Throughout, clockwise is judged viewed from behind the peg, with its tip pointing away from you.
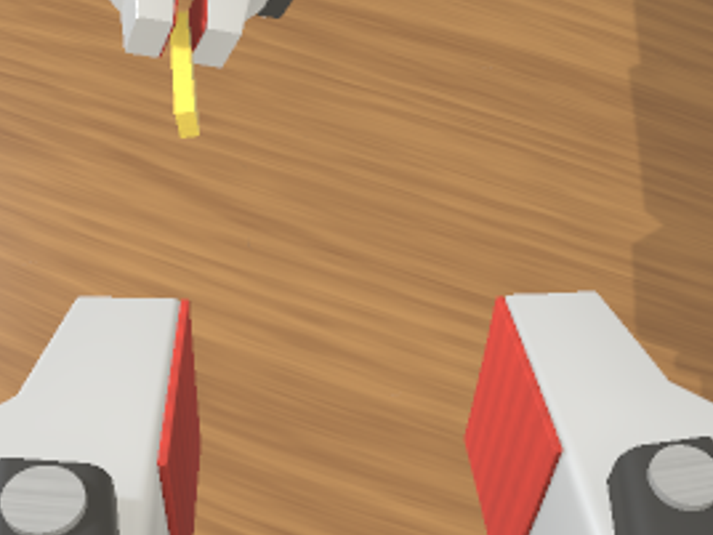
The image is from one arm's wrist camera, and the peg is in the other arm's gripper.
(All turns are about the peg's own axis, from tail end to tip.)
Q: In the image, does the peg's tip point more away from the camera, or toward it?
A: Toward
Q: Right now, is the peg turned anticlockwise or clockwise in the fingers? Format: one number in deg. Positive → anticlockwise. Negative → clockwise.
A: -22
